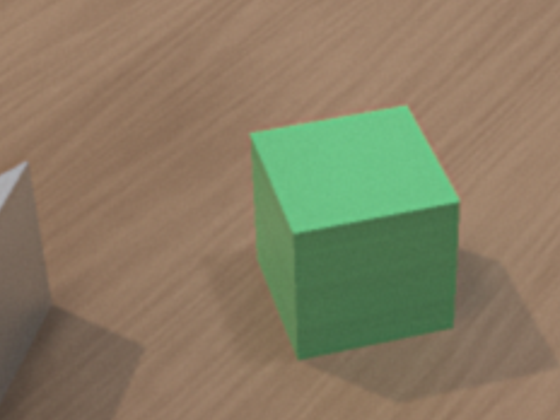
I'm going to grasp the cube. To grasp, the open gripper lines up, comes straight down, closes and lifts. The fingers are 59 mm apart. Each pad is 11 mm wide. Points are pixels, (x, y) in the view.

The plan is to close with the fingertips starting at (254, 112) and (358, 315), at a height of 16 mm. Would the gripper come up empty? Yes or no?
No
